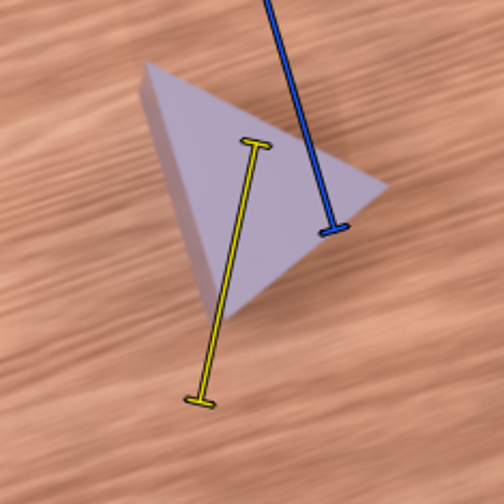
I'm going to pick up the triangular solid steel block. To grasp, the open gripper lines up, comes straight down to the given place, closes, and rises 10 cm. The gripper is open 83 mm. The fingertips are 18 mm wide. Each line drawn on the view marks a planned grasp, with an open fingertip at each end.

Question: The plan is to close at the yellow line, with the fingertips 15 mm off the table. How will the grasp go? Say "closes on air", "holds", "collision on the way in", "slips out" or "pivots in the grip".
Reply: collision on the way in
